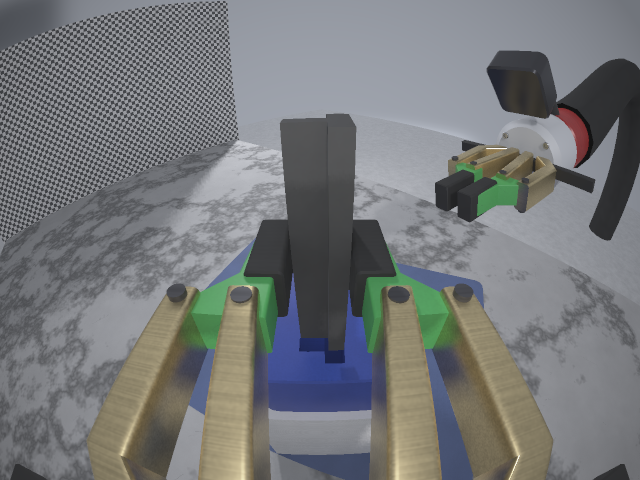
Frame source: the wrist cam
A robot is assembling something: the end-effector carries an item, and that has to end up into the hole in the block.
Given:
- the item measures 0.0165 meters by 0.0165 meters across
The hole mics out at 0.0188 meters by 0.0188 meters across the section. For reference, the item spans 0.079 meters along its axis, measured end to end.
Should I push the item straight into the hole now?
Yes. It's lined up and straight, so push it straight in.
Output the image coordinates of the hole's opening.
(321, 344)
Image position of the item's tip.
(322, 333)
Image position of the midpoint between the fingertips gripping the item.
(319, 240)
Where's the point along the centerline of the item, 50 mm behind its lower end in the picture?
(319, 224)
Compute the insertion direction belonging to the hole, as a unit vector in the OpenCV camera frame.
[0.02, 0.82, 0.58]
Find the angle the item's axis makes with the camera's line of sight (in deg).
36°
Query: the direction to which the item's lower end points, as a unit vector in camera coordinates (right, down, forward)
[0.02, 0.82, 0.58]
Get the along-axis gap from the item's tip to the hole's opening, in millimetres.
9.5 mm
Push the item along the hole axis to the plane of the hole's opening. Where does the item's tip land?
(322, 346)
